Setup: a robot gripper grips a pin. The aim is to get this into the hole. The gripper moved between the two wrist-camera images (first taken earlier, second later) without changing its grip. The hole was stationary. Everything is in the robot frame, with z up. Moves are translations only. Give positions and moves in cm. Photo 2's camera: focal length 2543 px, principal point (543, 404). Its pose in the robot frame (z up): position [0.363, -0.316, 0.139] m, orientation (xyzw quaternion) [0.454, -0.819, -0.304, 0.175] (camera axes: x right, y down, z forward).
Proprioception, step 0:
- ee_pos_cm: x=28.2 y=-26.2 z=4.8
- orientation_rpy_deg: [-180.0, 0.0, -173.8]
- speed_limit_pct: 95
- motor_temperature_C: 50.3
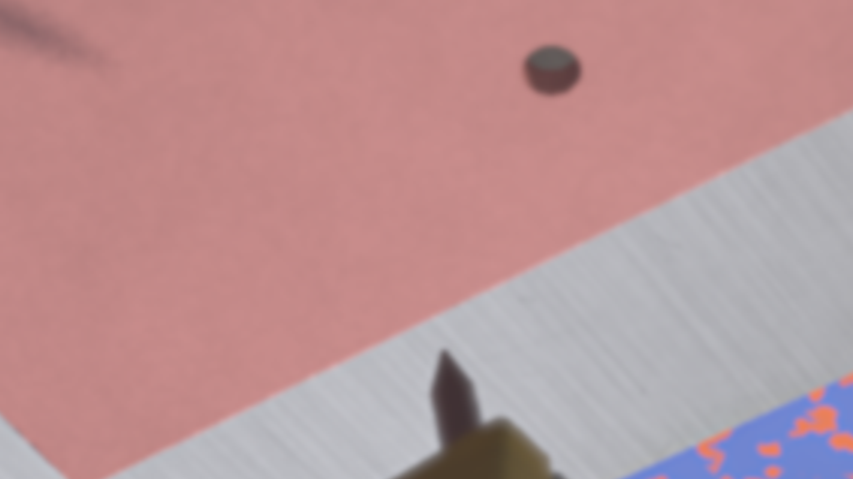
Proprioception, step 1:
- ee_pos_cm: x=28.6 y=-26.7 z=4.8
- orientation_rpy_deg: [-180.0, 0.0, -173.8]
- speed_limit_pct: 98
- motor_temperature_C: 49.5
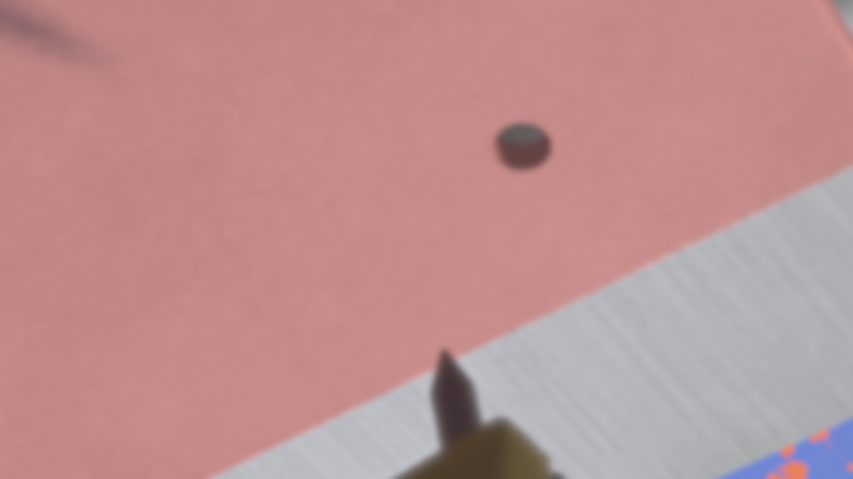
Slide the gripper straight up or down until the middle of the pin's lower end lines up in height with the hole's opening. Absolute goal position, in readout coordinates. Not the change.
x=28.6 y=-26.7 z=3.3

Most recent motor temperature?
49.5 C

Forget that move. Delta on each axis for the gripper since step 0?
x=0.4 y=-0.5 z=0.0
